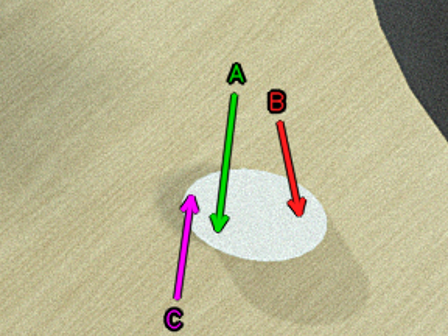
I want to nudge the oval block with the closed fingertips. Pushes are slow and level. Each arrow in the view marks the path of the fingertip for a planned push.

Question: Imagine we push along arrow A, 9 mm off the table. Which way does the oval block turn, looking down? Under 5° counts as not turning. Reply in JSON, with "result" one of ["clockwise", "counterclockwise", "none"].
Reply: {"result": "counterclockwise"}
